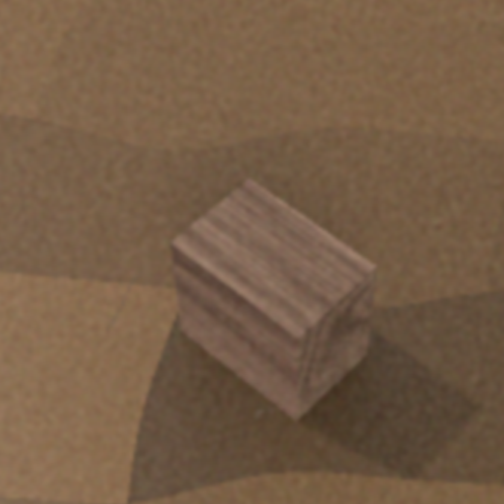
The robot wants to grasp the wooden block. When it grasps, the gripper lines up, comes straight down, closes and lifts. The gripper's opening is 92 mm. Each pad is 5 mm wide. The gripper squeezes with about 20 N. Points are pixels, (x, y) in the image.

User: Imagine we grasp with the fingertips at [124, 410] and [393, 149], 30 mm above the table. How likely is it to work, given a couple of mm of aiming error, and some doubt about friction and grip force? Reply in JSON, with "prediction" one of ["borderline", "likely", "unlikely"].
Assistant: {"prediction": "likely"}
